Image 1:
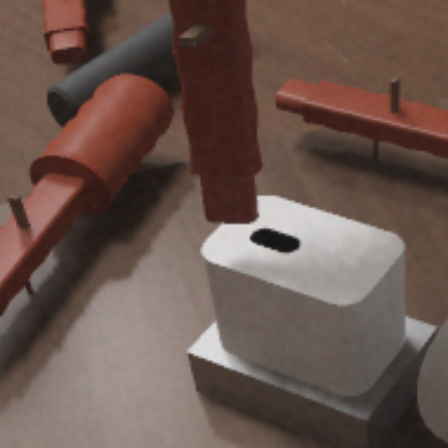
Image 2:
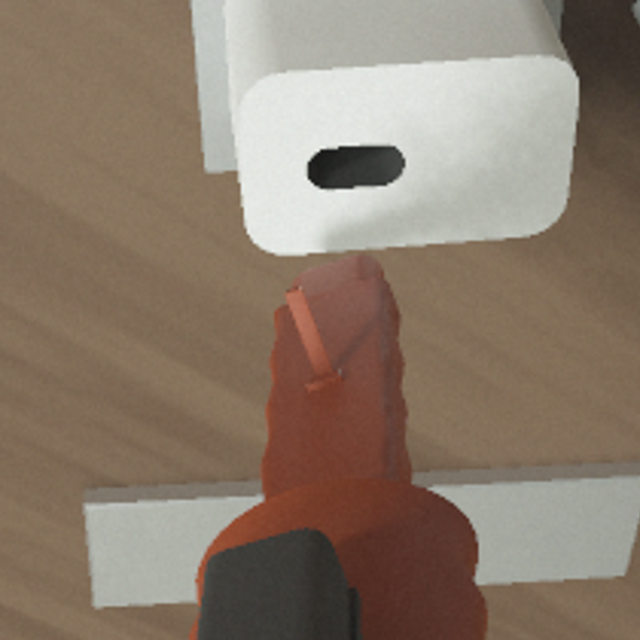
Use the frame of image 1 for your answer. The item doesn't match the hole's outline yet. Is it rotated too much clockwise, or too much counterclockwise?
It's rotated too much counterclockwise.

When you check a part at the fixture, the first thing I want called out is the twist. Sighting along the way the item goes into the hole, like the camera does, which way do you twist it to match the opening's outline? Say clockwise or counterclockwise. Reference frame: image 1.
clockwise

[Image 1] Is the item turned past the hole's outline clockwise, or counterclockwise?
counterclockwise

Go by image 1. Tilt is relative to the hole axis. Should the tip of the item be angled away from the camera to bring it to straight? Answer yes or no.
yes

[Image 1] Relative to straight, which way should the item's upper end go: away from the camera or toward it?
Its upper end should go toward the camera.

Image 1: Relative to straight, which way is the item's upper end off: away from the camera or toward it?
Its upper end is off away from the camera.

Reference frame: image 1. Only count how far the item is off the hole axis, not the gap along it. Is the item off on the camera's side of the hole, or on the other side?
the camera's side

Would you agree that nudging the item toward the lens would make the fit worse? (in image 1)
Yes

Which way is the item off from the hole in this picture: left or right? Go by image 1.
left

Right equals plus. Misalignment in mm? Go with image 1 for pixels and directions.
-7.6 mm

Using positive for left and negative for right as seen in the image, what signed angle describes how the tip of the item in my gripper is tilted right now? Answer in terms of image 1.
3°
